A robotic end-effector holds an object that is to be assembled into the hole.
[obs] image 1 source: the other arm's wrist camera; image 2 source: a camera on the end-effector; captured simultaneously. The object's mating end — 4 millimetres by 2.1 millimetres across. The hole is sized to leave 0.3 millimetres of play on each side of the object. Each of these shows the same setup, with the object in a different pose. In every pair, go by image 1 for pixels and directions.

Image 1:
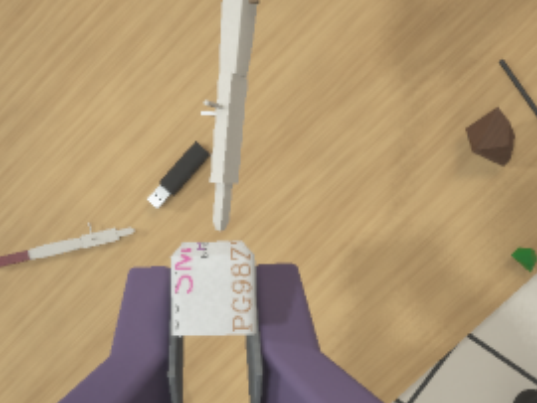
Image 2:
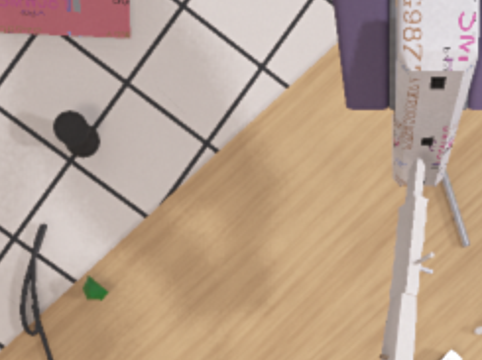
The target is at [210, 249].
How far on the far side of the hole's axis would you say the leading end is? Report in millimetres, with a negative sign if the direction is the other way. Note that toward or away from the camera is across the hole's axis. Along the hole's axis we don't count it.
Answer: -0.3
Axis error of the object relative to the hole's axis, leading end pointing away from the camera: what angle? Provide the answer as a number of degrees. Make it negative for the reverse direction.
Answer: 10
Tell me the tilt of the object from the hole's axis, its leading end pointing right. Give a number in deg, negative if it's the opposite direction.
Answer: -6
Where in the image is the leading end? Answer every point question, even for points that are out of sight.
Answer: [220, 230]
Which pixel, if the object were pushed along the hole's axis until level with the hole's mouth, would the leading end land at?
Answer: [220, 249]
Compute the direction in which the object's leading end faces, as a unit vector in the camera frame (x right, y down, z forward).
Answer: [-0.08, 0.97, 0.21]

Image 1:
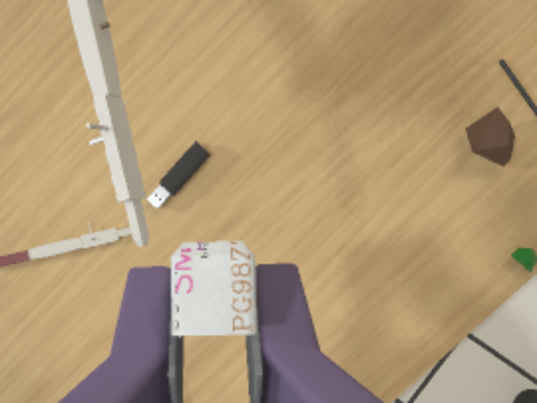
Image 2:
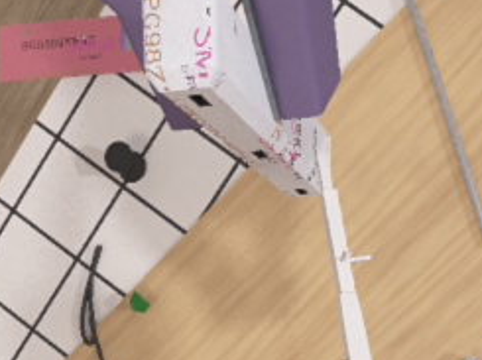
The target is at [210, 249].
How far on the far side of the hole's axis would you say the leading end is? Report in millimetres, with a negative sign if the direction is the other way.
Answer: -0.3
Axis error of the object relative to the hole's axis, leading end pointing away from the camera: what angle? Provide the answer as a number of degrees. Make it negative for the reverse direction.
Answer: 3
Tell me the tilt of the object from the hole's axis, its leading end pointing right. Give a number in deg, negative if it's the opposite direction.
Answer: 12
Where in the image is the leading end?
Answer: [143, 246]
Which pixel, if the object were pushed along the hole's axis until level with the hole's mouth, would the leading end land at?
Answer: [143, 251]
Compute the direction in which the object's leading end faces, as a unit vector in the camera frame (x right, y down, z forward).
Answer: [0.22, 0.97, 0.09]

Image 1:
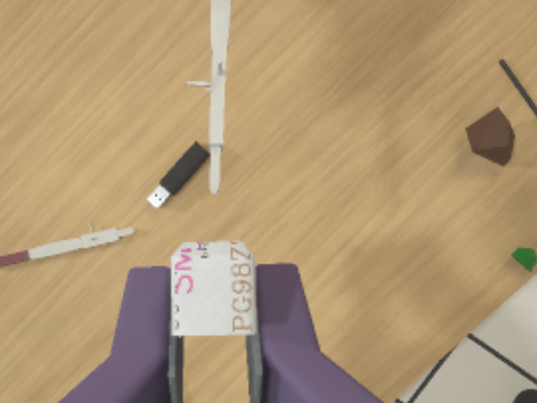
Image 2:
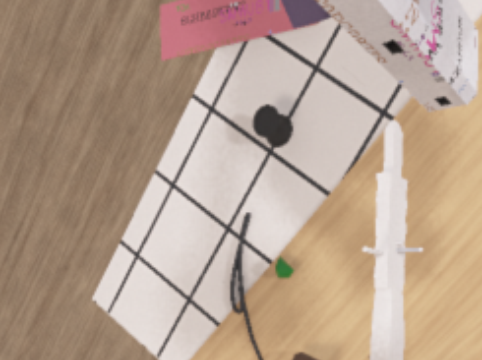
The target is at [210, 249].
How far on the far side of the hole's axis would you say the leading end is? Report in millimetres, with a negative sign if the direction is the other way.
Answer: 2.6
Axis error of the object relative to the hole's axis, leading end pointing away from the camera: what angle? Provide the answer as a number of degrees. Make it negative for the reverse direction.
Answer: -2
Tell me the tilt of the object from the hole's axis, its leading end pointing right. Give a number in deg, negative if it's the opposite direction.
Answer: -3
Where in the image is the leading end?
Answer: [214, 194]
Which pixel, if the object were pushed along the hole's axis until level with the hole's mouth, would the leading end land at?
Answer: [215, 250]
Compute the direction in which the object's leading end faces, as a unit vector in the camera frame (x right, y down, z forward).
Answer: [-0.04, 1.00, 0.00]

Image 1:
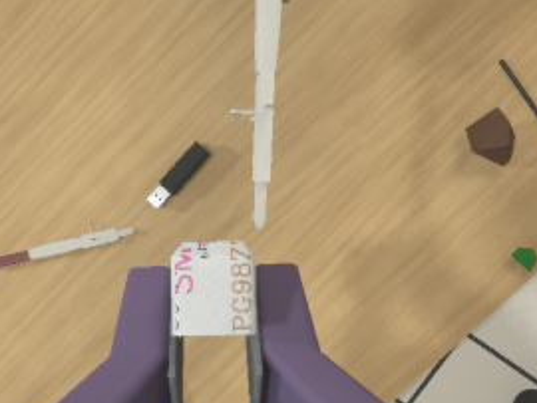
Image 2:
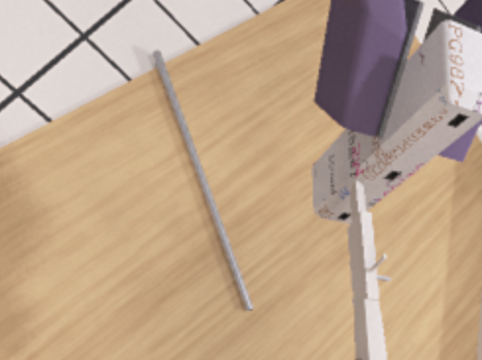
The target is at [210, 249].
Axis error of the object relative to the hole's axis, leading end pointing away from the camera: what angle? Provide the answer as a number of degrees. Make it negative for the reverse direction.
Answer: 10
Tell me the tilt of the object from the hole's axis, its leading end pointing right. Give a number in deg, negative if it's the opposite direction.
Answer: -3
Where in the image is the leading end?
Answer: [258, 228]
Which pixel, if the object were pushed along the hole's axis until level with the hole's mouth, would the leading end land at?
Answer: [259, 248]
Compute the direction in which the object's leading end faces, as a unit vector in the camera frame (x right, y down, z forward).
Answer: [-0.02, 0.98, 0.21]

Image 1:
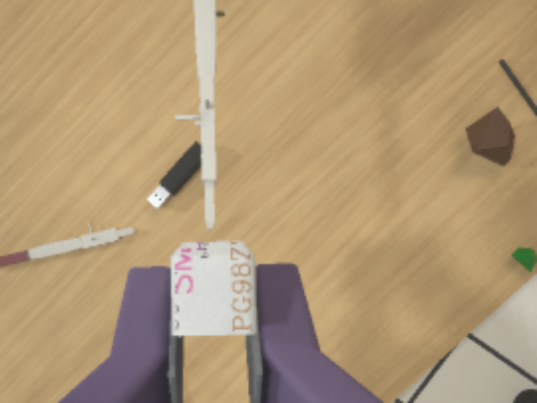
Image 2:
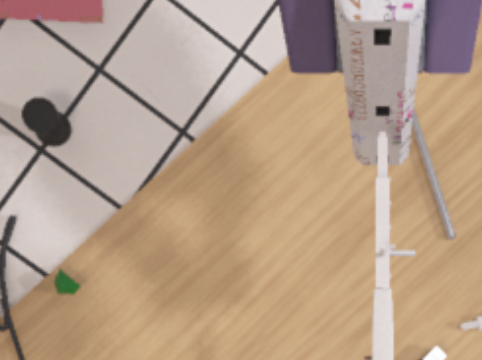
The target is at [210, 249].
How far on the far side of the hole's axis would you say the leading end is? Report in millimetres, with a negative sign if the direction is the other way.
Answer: 0.0
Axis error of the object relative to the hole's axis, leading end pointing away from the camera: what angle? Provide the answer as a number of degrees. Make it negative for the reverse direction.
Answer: 0
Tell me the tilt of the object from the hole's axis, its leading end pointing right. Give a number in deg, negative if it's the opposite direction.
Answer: 0
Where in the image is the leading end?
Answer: [210, 229]
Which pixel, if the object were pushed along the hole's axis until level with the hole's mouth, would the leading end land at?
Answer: [210, 249]
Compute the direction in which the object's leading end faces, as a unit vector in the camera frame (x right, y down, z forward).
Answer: [0.02, 1.00, 0.04]
